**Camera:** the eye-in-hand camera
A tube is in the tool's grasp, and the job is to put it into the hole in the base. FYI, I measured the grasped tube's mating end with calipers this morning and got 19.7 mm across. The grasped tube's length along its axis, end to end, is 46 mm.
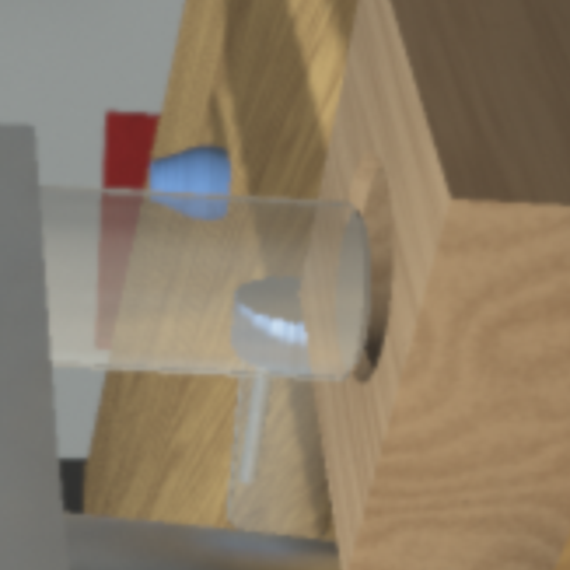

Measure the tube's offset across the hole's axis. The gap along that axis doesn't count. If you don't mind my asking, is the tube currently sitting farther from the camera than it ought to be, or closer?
closer
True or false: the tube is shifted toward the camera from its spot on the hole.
True
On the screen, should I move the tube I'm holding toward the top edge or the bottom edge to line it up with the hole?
top
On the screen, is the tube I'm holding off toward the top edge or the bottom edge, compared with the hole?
bottom
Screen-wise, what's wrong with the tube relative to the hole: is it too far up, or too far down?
It's too far down on the screen.
